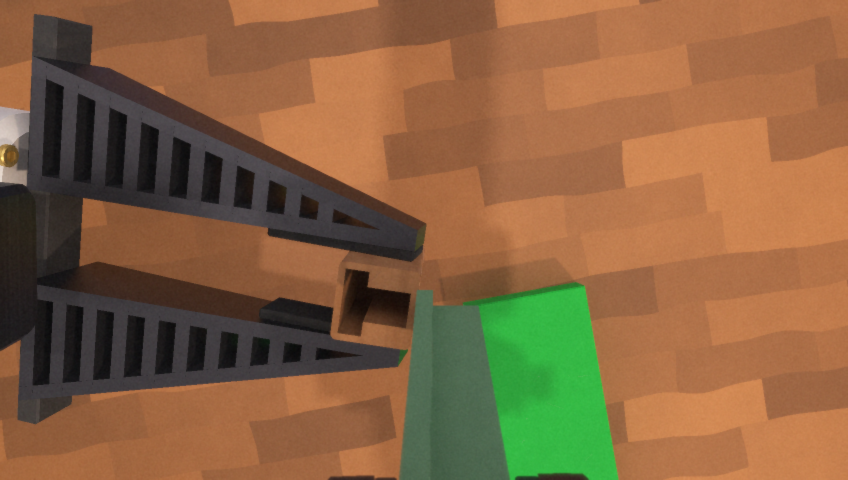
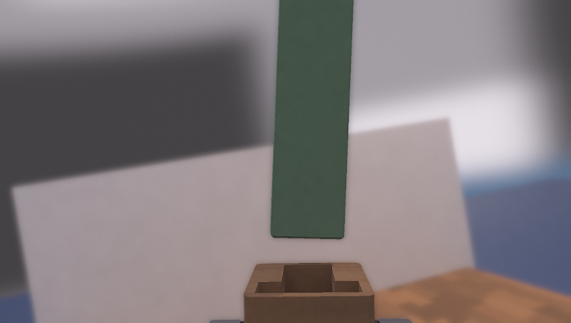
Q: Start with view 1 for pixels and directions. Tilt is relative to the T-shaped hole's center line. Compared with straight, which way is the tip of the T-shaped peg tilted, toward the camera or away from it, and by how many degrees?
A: Toward the camera, 3°
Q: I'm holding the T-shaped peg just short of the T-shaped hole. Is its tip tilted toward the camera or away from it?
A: Toward the camera.
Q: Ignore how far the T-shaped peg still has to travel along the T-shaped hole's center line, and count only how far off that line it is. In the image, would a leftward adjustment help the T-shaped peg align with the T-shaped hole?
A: Yes
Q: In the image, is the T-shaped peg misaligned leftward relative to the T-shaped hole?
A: No
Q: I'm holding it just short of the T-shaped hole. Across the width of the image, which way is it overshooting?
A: To the right.
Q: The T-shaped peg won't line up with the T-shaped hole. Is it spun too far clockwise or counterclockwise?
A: It's spun 8° too far counterclockwise.
